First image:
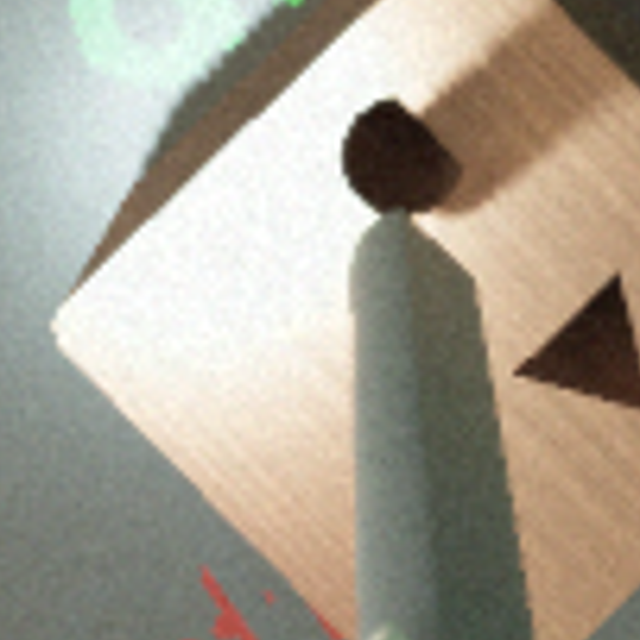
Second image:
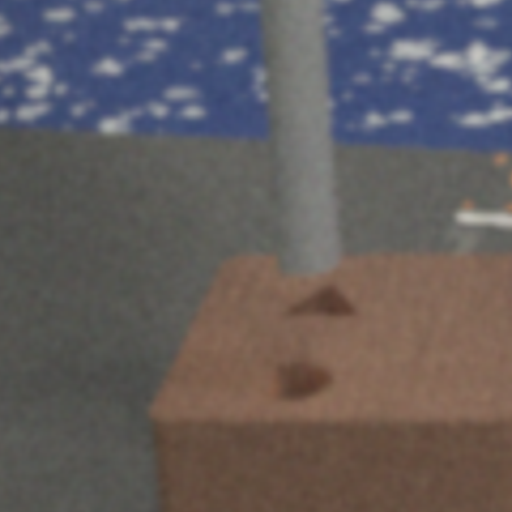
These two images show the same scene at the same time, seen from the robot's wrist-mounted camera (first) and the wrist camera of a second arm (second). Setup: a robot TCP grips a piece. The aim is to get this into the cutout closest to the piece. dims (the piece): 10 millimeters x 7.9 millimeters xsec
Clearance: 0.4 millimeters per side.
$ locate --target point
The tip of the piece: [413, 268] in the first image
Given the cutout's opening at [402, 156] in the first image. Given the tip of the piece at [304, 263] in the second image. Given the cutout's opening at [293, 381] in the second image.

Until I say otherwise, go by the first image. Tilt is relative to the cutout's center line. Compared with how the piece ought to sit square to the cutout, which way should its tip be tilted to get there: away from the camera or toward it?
Away from the camera
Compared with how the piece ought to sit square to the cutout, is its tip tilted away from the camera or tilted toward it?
Toward it
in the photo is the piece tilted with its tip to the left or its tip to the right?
left
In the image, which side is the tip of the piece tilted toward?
Left
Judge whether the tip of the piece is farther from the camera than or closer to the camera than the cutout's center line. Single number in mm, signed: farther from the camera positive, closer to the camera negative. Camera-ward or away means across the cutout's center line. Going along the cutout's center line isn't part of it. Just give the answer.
4
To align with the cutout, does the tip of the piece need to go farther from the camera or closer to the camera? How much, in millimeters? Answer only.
Closer, 4 mm
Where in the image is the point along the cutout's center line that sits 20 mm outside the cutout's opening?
[391, 229]
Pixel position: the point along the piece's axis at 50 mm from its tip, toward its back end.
[448, 632]
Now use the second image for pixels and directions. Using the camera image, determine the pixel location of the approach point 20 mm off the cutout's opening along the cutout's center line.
[281, 247]
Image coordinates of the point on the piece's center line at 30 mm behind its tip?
[289, 52]
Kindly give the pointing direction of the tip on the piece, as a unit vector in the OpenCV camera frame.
[0.07, 0.99, 0.08]
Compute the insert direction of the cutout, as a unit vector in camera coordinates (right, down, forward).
[0.08, 0.98, 0.18]
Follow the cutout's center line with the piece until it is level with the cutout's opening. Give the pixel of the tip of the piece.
[313, 366]
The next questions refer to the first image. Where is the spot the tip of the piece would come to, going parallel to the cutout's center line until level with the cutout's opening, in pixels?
[420, 208]
